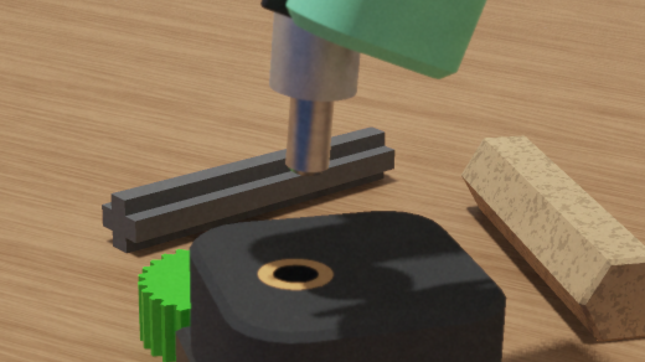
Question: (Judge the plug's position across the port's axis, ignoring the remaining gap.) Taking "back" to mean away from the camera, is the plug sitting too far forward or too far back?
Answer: too far forward

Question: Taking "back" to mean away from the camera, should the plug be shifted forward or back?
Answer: back

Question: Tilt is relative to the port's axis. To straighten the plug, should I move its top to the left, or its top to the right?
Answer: Top to the left

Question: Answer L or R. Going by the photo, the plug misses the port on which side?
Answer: R
